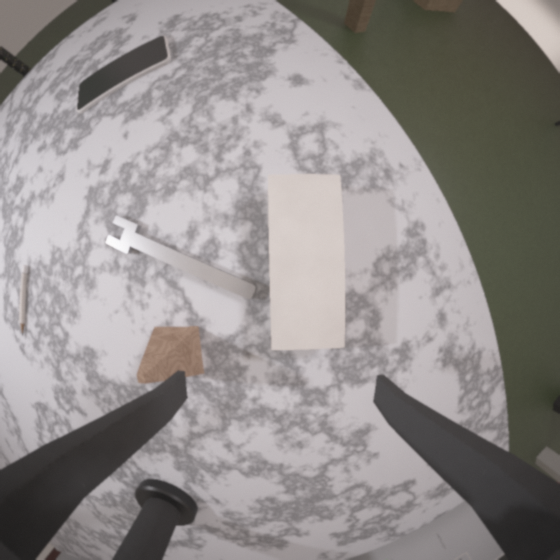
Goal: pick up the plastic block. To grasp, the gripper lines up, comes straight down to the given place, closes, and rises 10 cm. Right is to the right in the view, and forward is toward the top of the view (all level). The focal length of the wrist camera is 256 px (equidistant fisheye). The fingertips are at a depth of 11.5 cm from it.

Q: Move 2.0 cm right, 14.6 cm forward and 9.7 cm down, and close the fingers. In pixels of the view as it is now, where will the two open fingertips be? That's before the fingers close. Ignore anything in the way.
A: [250, 169] and [358, 173]

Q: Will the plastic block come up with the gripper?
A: No.

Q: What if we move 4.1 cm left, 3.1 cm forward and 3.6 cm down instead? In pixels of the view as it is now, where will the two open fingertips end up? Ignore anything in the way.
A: [146, 311] and [291, 318]

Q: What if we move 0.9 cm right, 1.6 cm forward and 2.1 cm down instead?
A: [211, 344] and [379, 346]
